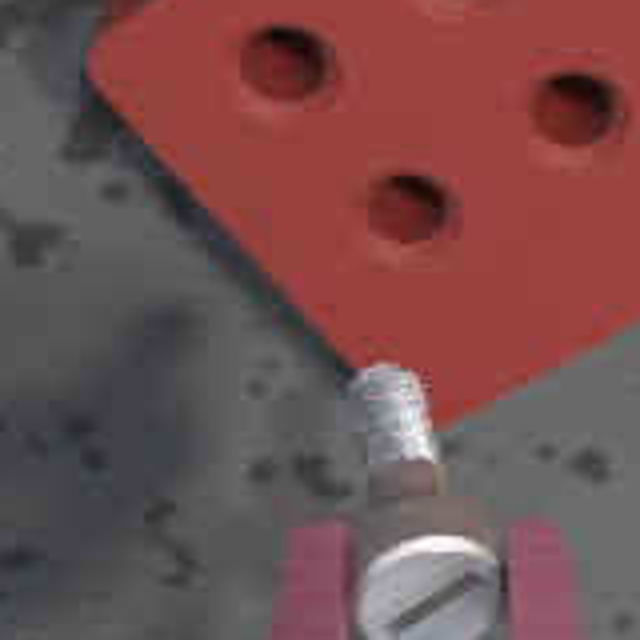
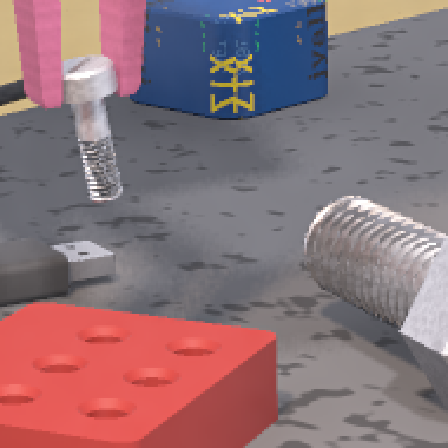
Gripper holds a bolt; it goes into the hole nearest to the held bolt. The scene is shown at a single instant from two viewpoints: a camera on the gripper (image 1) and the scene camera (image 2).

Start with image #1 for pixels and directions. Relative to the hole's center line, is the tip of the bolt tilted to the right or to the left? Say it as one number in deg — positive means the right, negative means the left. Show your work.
Tip at (383, 393)
20 mm back along its center line: (423, 564)
If it were straight, that would be at (374, 564)
The difference has a component of 48.3 px to the right
At about 14.07 px/mm, that's 48.3 / 14.07 = 3.4 mm
Its back end leans asin(3.4 / 20) = 10° that way, so its tip points to the left
So: -10
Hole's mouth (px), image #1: (405, 218)
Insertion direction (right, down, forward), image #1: [-0.01, -0.64, 0.77]
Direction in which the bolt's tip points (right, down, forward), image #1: [-0.18, -0.64, 0.75]
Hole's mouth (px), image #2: (103, 334)
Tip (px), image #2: (106, 195)
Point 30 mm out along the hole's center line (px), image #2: (98, 169)
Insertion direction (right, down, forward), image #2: [0.05, 0.98, 0.19]
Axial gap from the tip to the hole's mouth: 25.3 mm
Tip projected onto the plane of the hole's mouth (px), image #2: (110, 334)
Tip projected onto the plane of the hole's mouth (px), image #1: (393, 211)
